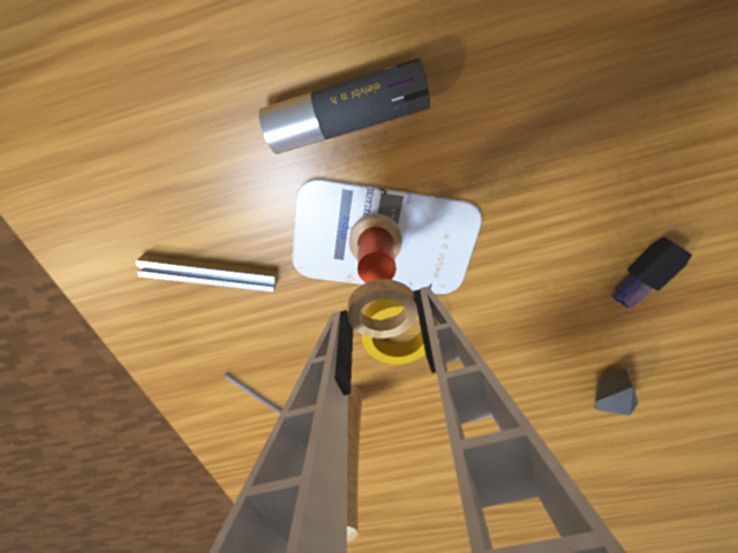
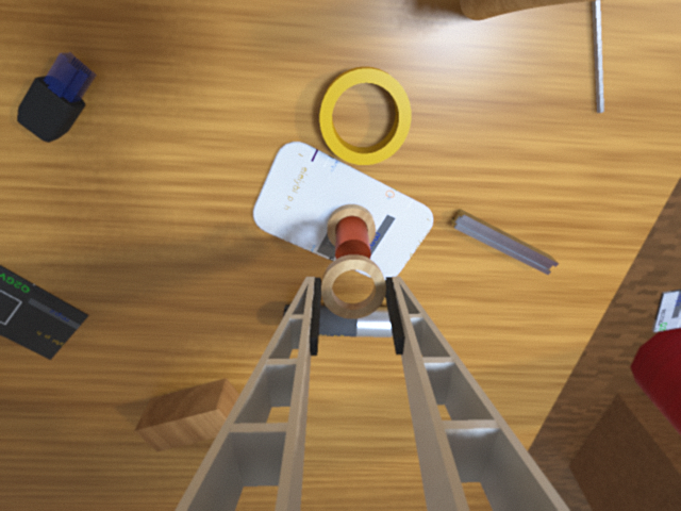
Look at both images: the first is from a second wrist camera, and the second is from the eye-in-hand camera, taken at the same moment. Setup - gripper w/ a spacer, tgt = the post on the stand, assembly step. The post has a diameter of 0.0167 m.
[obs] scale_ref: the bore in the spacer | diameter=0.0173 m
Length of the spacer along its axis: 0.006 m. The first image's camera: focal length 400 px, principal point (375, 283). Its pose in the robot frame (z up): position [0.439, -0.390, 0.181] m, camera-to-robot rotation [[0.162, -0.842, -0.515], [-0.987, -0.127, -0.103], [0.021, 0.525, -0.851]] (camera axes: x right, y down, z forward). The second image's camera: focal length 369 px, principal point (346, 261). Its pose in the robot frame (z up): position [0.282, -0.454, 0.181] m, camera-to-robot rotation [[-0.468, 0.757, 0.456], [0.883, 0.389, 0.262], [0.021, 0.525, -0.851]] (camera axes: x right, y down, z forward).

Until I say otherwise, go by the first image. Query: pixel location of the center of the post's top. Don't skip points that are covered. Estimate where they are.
(376, 269)
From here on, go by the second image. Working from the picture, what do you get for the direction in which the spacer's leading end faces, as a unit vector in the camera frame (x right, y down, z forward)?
[-0.05, -0.35, 0.94]
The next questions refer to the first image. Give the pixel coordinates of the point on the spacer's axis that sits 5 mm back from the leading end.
(383, 313)
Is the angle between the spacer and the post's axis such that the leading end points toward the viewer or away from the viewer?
toward
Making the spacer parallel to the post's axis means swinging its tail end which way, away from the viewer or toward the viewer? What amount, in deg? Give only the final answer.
11° toward
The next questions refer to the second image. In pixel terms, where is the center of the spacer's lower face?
(352, 284)
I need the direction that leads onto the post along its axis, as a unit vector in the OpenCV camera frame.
[-0.02, -0.53, 0.85]
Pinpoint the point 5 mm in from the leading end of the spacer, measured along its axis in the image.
(353, 289)
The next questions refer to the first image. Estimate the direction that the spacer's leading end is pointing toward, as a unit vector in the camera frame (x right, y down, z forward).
[-0.06, -0.68, 0.73]
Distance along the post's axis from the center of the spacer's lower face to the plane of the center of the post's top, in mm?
24.8 mm
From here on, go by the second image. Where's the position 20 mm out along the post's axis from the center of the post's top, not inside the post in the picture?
(355, 279)
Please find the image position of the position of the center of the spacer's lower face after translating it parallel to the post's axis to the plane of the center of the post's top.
(350, 253)
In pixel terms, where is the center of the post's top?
(353, 255)
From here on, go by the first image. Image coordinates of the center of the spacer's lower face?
(382, 303)
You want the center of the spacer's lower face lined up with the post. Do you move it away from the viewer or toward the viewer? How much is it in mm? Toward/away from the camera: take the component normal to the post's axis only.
0.8 mm toward
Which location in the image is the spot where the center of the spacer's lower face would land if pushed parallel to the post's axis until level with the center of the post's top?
(380, 270)
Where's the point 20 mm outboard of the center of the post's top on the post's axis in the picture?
(378, 295)
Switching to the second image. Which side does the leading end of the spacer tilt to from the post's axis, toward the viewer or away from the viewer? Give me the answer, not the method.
away
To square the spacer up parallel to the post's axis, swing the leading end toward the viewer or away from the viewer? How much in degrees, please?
11° toward
